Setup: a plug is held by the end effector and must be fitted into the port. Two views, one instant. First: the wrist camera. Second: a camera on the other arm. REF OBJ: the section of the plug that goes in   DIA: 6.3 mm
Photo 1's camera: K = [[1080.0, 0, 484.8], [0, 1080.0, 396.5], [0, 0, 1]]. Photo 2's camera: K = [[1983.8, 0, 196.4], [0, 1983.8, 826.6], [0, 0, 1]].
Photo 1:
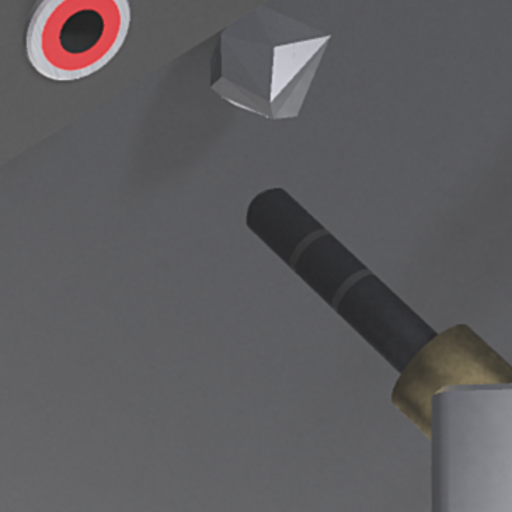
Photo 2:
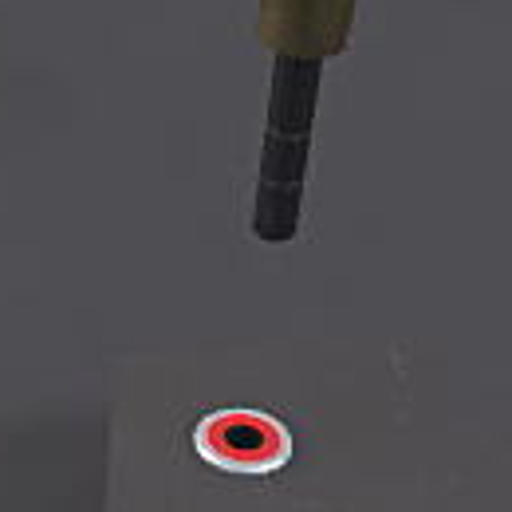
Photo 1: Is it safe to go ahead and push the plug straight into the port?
Yes. It's lined up and straight, so slide it straight in.
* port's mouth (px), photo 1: [81, 31]
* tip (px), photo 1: [261, 204]
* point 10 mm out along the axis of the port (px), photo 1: [128, 76]
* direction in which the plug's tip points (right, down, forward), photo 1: [-0.70, -0.66, 0.27]
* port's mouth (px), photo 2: [243, 438]
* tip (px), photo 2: [273, 233]
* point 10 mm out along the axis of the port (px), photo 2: [251, 386]
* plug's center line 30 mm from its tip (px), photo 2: [302, 34]
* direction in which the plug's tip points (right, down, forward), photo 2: [-0.10, 0.64, 0.76]
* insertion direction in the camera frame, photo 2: [-0.10, 0.64, 0.76]
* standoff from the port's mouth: 36.6 mm
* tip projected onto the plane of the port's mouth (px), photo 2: [243, 437]
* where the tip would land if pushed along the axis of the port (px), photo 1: [81, 31]
